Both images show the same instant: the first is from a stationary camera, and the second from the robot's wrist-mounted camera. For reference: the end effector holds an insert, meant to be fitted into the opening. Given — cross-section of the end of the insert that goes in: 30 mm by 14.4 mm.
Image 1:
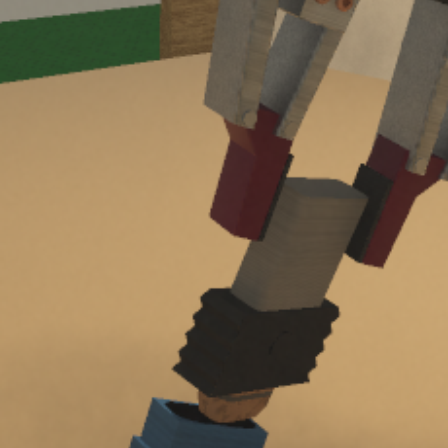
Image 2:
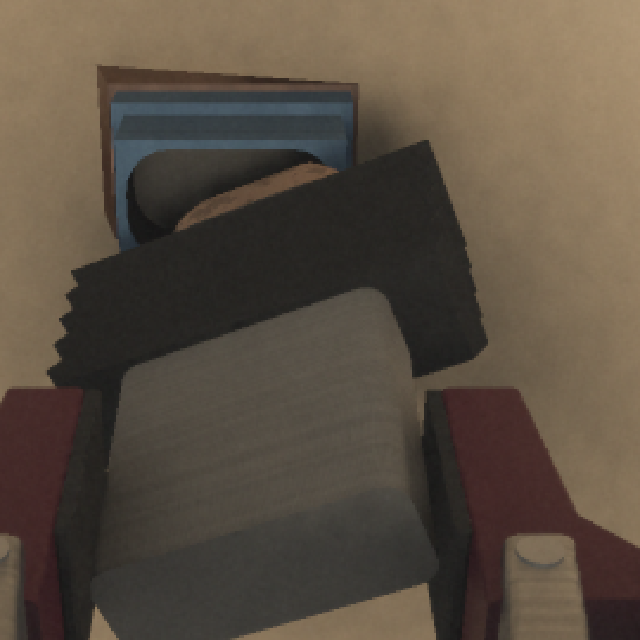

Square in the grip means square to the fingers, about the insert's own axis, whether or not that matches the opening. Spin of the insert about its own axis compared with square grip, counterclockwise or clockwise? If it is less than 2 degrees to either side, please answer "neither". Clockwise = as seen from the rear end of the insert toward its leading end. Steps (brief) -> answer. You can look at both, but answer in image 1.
Across its leading end, its midline runs from [215, 402] to [239, 420]
Square in the fingers, that would run from [220, 402] to [234, 420]
So it's rolled about 22° counterclockwise
So: Counterclockwise
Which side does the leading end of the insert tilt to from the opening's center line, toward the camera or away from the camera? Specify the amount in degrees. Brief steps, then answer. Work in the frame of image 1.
If it were straight, the insert would be seen about 74° from end-on
It's seen about 66° from end-on
Its rear end leans 74 - 66 = 8° toward the camera, so its leading end points away from the camera
So: 8 degrees away
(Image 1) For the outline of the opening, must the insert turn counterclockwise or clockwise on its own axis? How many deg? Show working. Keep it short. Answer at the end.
Across its leading end, its midline runs from [215, 402] to [239, 420]
Matched to the opening, that would run from [220, 402] to [234, 420]
So it's rolled about 22° counterclockwise
So: 22 degrees clockwise
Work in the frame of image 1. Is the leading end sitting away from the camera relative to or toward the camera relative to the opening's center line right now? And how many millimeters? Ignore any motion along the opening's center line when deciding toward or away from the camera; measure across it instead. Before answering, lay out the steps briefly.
Image 1: leading end at [227, 411], opening at [210, 415]
Image 2: leading end at [267, 213], opening at [231, 205]
Let g be the gap along the axis, d the offset away from image 1's camera, and s the offset to the right in image 1
s ≈ 5.2 mm
In image 1 it looks 3.1 mm out along the axis: 0.96 g + 0.27 d = 3.1
In image 2 it looks 0.8 mm out along the axis: 0.3 g - 0.83 d + 0.47 s = 0.8
Solving: g = 2.4 mm, d = 2.9 mm
So: 2.9 mm away
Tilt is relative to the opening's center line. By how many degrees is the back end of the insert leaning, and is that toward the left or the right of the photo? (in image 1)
5°, toward the right.
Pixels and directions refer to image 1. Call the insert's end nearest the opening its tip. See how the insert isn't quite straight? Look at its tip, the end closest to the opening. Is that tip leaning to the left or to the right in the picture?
Left
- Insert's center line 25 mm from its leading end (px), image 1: [253, 350]
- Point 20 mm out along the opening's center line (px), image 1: [227, 362]
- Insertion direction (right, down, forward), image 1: [-0.29, 0.90, 0.32]
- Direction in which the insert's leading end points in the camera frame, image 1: [-0.35, 0.82, 0.45]
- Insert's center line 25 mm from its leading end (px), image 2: [266, 292]
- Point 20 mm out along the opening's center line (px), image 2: [228, 246]
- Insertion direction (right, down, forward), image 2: [0.00, -0.47, 0.88]
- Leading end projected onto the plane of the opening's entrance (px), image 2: [267, 208]
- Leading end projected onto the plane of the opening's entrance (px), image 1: [225, 417]
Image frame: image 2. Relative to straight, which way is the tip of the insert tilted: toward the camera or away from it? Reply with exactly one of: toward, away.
toward
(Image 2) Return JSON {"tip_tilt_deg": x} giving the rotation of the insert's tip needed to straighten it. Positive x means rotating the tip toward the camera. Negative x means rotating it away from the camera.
{"tip_tilt_deg": -10}
